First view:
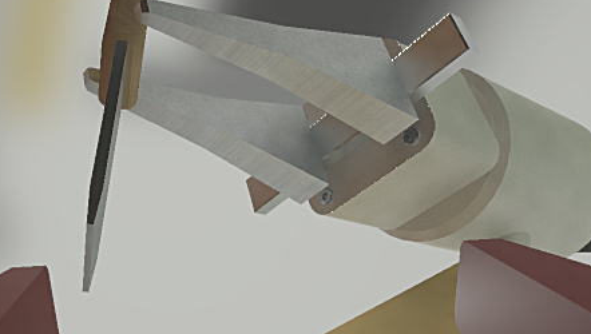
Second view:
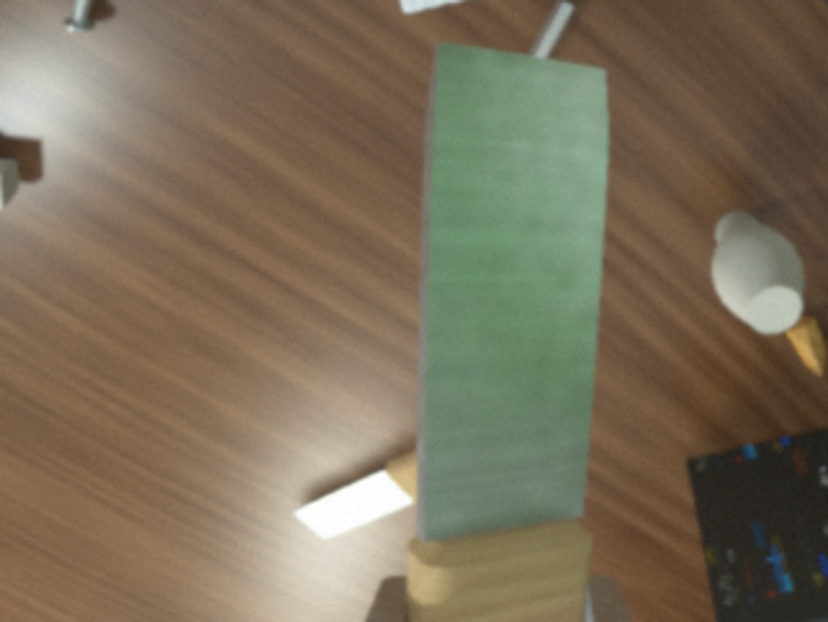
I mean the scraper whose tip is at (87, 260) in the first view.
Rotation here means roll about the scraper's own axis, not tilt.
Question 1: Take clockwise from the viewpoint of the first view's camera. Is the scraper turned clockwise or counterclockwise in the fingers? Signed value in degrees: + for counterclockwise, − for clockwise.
27
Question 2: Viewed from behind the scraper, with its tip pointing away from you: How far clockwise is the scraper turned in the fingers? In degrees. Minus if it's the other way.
27
